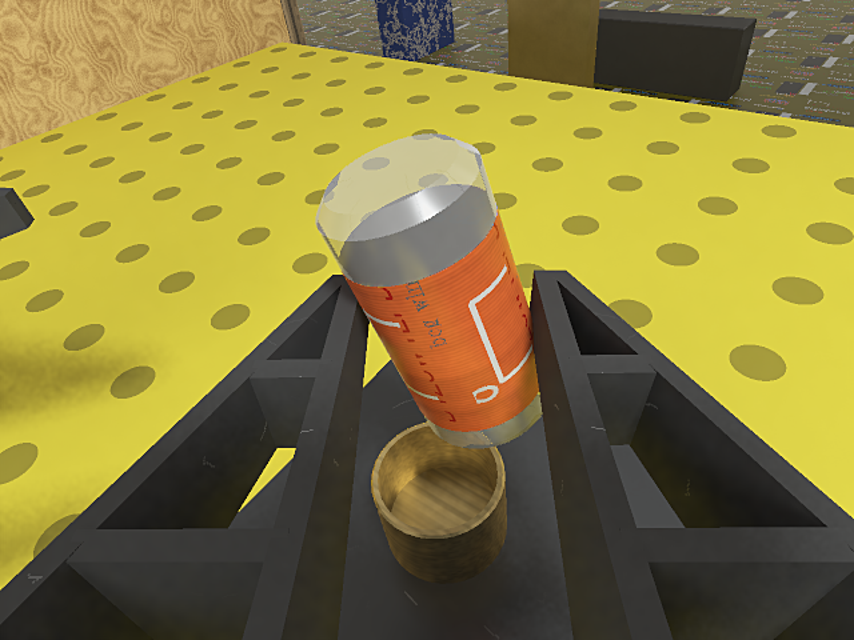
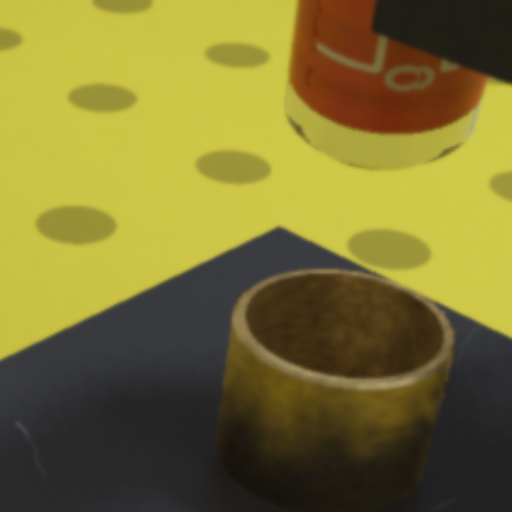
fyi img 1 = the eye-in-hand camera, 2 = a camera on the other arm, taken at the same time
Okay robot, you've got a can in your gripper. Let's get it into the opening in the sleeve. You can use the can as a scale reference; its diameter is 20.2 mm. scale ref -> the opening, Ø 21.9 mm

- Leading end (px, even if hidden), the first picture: [489, 401]
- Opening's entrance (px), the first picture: [437, 473]
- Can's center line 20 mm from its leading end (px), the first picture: [449, 309]
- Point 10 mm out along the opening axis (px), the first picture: [431, 440]
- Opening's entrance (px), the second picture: [343, 323]
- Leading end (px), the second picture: [376, 122]
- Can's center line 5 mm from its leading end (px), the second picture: [384, 83]
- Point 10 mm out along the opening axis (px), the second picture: [359, 243]
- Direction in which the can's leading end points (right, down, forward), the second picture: [0.05, 0.60, 0.80]
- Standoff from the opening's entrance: 19.1 mm
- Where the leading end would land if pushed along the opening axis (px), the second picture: [346, 277]
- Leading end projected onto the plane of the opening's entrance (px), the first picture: [493, 469]
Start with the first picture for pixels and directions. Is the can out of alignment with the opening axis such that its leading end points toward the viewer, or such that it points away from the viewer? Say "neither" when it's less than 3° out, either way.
neither
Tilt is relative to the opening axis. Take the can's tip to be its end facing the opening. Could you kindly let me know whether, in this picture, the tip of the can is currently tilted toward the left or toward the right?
The tip is tilted toward the right.
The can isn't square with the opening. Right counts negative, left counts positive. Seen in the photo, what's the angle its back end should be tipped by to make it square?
-13°
